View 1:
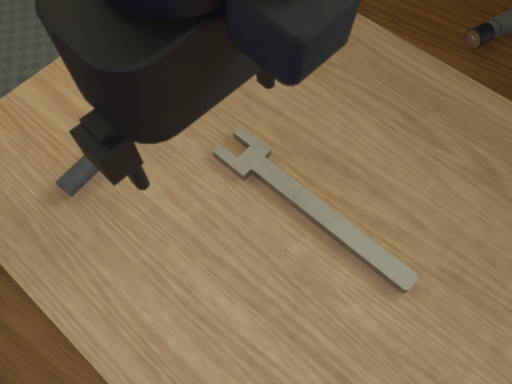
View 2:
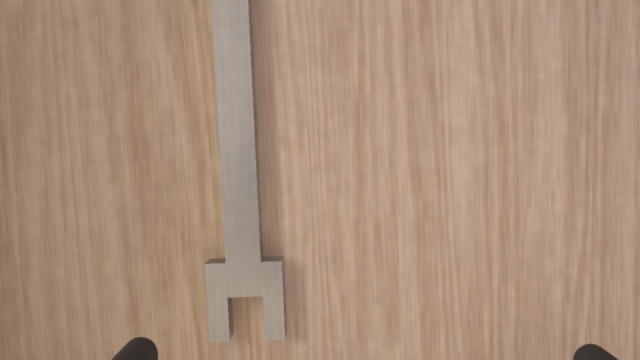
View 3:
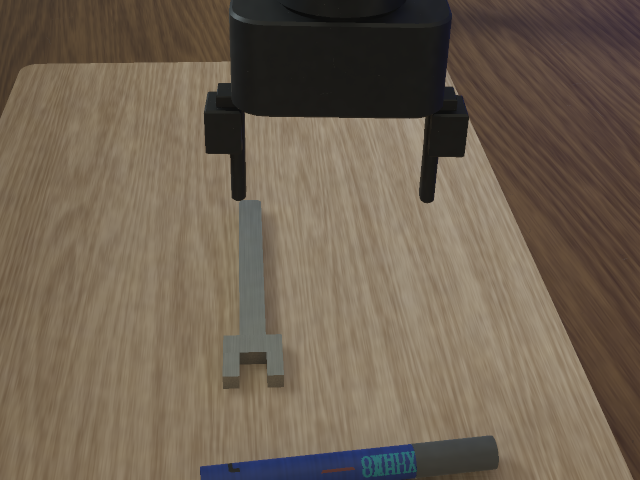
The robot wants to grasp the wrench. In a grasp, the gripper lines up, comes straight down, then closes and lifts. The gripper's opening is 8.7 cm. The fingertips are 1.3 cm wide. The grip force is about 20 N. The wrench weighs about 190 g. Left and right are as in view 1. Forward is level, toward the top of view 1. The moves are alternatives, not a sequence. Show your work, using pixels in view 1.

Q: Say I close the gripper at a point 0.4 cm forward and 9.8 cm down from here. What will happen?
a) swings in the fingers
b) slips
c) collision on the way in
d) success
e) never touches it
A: Open fingertips: (177, 236) and (261, 163)
Their height above the table: -0.1 cm
Way in: a finger hits the wrench at (264, 150).
Answer: c

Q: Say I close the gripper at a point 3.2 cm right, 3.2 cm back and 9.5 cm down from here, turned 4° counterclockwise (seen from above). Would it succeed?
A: Open fingertips: (222, 287) and (301, 200)
Their height above the table: 0.2 cm
Way in: a finger hits the wrench at (306, 198).
Answer: No.
